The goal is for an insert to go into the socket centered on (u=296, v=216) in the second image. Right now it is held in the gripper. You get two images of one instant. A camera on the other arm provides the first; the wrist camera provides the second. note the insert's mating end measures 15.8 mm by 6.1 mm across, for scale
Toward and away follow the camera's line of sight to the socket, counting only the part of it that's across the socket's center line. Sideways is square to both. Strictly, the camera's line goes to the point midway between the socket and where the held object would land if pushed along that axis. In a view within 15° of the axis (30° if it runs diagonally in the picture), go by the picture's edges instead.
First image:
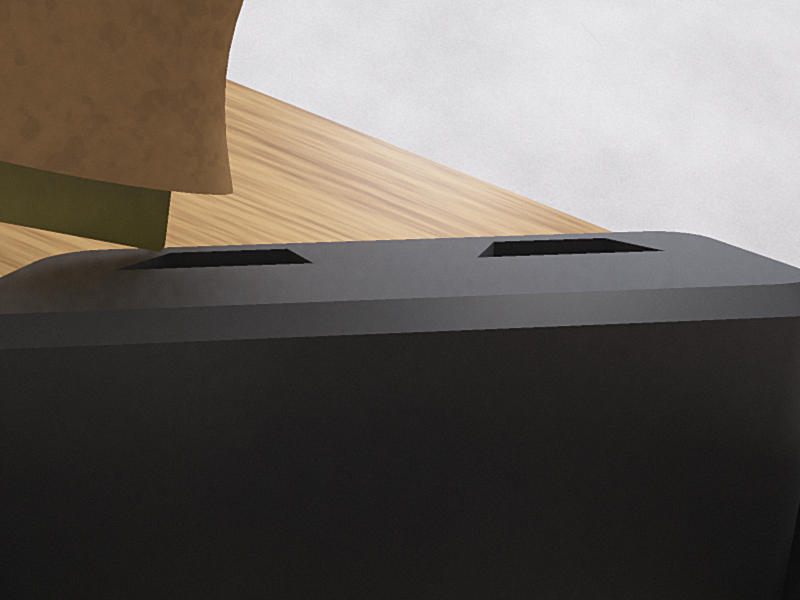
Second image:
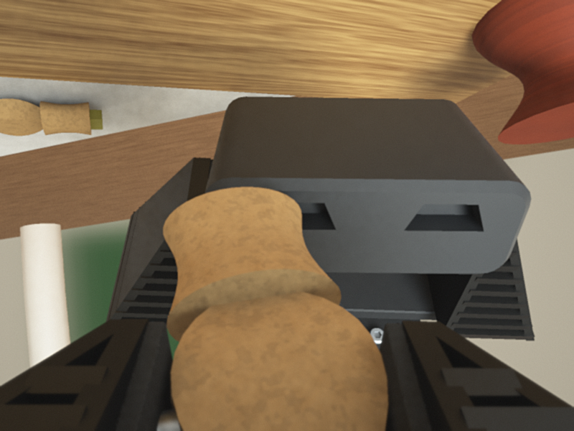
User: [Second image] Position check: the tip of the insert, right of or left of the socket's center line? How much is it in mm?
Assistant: Left, 13.0 mm
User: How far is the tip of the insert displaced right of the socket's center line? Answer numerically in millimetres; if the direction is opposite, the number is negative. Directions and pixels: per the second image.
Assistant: -13.0
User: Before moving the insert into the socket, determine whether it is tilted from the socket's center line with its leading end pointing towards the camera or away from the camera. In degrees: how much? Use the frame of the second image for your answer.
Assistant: Away, 1 degree
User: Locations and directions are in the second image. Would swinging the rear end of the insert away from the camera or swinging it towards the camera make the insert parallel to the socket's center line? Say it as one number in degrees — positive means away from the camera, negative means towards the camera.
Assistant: 1
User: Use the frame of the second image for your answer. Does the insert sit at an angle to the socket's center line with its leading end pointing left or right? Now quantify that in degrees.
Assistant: Left, 13 degrees
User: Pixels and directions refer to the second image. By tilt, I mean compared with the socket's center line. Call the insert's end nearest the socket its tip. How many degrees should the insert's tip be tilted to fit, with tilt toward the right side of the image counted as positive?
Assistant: 13°
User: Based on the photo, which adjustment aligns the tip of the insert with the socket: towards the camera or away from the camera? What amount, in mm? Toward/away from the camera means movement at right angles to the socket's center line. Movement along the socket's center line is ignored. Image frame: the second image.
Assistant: Away, 3.0 mm
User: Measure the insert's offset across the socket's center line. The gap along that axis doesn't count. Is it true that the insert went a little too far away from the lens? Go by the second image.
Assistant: No
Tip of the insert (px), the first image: (86, 230)
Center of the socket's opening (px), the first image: (222, 258)
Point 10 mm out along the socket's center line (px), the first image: (210, 141)
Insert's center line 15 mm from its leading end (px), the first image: (100, 59)
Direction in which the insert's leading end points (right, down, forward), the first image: [-0.21, 0.94, 0.26]
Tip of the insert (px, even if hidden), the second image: (229, 206)
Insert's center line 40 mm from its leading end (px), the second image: (277, 386)
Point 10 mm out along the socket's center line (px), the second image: (298, 248)
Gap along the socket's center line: 2.3 mm
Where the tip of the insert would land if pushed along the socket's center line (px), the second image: (231, 200)
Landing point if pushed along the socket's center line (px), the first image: (90, 254)
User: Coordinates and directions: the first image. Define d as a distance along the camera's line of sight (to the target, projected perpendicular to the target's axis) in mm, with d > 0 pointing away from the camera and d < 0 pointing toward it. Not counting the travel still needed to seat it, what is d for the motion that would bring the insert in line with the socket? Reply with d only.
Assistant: -7.4
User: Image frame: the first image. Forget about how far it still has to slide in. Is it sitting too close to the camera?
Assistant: No
